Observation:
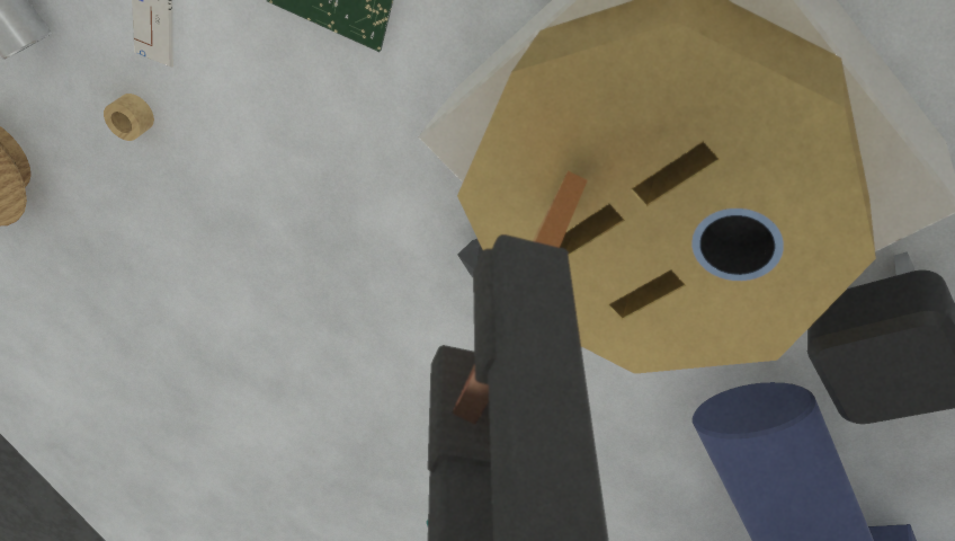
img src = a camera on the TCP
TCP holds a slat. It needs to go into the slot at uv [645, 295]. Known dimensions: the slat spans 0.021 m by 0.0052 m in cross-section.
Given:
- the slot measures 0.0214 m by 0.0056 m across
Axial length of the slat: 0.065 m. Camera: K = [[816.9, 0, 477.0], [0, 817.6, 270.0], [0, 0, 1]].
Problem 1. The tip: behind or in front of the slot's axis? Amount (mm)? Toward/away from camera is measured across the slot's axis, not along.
22.9 mm in front
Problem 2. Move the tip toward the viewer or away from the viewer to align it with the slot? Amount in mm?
22.9 mm away
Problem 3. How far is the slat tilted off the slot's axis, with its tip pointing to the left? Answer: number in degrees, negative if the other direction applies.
0
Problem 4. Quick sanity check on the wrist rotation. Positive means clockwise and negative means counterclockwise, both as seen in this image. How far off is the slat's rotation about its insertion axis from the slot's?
-24°
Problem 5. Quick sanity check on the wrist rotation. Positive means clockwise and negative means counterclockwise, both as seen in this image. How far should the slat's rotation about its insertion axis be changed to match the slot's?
24°
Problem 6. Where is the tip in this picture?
(561, 206)
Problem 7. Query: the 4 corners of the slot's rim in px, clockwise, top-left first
(608, 305), (670, 270), (684, 285), (622, 319)
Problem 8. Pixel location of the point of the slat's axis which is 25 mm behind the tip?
(535, 265)
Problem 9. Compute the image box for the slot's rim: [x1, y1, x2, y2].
[608, 270, 684, 319]
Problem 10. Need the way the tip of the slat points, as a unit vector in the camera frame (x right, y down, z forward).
[0.31, -0.59, 0.74]
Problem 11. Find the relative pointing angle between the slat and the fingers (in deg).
20
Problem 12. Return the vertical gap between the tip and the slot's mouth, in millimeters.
5.8
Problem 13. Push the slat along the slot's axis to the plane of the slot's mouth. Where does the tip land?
(566, 195)
